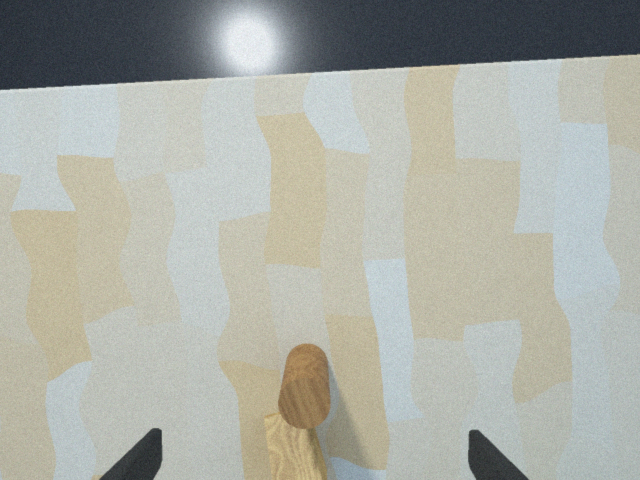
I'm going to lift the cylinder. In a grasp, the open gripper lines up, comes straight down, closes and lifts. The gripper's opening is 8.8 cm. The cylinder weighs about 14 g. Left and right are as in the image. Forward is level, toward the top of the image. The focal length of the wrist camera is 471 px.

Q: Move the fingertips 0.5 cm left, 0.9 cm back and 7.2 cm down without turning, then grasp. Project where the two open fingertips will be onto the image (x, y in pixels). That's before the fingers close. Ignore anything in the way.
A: [205, 380] and [404, 381]

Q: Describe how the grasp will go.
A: The fingers miss it, and close on air.

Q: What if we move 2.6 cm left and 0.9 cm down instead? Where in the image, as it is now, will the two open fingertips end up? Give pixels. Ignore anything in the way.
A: [87, 430] and [374, 431]

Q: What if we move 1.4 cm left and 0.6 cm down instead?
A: [123, 435] and [416, 436]

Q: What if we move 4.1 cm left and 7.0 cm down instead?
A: [119, 363] and [322, 364]

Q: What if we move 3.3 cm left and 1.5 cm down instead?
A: [74, 420] and [349, 422]

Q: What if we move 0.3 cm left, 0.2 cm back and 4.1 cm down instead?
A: [189, 394] and [424, 395]

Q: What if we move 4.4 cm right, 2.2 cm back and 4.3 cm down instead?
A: [315, 443] and [544, 444]
